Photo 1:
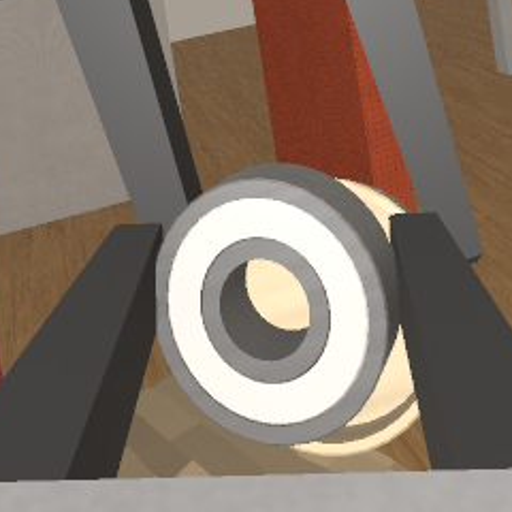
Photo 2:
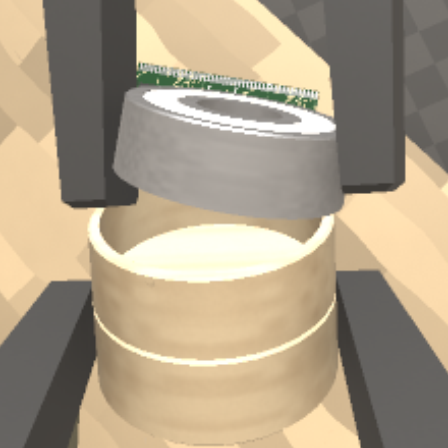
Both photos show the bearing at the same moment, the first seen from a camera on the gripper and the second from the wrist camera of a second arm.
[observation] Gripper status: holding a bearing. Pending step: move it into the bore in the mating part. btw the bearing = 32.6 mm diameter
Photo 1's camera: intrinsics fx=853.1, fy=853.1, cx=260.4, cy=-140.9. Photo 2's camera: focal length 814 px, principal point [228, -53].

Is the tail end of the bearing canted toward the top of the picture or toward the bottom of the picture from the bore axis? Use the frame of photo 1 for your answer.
Down
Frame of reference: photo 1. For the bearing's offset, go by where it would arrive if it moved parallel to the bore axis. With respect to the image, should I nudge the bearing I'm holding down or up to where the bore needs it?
down
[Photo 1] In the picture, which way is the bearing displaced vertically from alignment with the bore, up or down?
Up
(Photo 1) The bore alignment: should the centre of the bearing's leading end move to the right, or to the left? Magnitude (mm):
Right, 4.3 mm
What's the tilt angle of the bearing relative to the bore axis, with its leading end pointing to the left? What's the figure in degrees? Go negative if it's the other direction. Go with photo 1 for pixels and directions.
-8
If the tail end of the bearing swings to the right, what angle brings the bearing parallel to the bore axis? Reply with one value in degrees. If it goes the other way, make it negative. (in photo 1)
8
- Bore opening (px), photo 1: [324, 309]
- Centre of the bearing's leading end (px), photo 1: [287, 282]
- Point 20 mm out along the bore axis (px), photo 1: [303, 328]
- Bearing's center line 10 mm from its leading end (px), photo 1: [264, 309]
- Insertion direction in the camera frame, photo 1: [0.20, 0.36, 0.91]
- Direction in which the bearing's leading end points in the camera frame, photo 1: [0.33, 0.12, 0.94]
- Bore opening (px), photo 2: [211, 212]
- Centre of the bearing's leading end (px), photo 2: [228, 181]
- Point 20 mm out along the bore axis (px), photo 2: [204, 82]
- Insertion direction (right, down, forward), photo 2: [0.04, 0.99, 0.14]
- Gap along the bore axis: 7.1 mm
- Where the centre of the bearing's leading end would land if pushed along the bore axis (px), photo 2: [230, 228]
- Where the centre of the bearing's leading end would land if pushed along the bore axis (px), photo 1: [295, 278]
